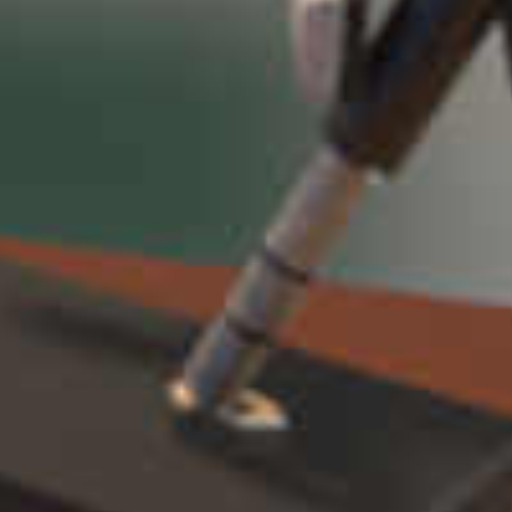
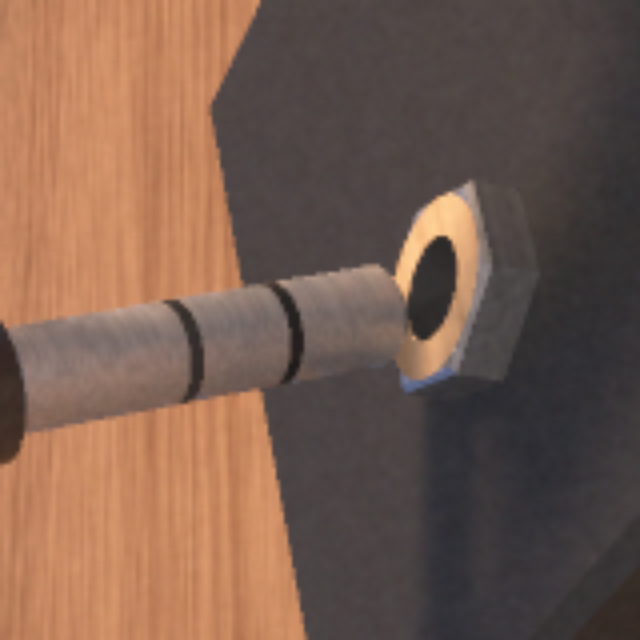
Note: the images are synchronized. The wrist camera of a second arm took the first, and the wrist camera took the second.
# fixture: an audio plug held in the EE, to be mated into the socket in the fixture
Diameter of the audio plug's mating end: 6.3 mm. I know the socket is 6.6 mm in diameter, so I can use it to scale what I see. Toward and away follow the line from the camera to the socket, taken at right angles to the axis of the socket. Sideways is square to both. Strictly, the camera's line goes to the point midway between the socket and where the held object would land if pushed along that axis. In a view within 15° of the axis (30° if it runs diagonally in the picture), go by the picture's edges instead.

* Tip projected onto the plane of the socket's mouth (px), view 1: [201, 405]
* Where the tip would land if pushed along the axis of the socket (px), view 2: [399, 315]
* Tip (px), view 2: [388, 313]
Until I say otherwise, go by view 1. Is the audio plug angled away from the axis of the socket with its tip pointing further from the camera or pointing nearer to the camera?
Further
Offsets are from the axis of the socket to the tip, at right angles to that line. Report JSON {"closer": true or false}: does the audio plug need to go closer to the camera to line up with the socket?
{"closer": false}
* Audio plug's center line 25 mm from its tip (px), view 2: [61, 373]
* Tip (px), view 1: [203, 397]
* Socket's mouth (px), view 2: [432, 288]
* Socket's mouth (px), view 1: [227, 402]
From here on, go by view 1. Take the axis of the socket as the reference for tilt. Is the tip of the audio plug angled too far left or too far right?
Too far left
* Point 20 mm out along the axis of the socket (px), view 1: [276, 212]
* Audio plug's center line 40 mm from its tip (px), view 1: [416, 57]
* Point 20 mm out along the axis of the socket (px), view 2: [147, 235]
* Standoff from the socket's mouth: 0.9 mm
